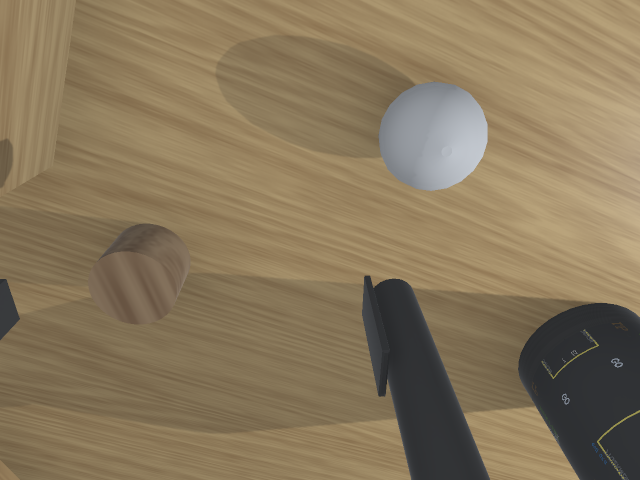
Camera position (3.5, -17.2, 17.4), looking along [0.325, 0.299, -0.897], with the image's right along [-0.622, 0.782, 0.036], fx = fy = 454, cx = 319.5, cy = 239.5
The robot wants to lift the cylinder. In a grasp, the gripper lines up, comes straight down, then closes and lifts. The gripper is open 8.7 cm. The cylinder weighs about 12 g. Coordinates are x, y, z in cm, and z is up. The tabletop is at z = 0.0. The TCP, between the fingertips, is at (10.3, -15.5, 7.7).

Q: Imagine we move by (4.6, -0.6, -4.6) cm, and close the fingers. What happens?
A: The fingers miss it, and close on air.

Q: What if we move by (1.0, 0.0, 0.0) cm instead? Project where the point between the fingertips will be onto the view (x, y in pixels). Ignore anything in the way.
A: (169, 324)

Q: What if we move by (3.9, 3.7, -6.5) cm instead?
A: (248, 318)

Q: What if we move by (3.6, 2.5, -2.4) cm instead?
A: (213, 367)

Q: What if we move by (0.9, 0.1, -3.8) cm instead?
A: (205, 254)

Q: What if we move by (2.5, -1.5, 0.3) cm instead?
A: (84, 338)

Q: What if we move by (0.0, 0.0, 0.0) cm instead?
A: (189, 296)

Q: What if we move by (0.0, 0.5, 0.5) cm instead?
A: (204, 320)

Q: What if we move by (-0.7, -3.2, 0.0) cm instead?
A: (82, 203)
